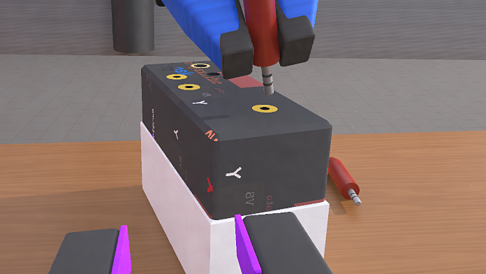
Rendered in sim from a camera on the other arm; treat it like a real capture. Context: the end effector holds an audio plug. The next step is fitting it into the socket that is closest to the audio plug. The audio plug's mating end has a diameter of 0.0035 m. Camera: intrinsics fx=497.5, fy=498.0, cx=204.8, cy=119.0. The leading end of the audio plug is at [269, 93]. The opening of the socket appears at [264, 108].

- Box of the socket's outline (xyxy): [259, 107, 269, 110]
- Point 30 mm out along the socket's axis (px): [269, 29]
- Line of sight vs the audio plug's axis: 58.1°
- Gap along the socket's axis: 7.4 mm
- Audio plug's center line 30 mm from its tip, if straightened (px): [273, 10]
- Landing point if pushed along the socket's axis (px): [267, 112]
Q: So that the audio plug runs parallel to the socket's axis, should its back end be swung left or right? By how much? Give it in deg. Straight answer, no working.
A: Right, 8.1°
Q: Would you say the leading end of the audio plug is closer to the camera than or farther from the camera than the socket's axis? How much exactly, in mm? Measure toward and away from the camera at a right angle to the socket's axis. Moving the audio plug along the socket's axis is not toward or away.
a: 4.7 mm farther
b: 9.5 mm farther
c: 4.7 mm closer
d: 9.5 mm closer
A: c
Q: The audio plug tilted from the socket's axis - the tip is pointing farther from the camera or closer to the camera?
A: Farther
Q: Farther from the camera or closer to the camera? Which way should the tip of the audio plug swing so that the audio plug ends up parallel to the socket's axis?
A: Closer
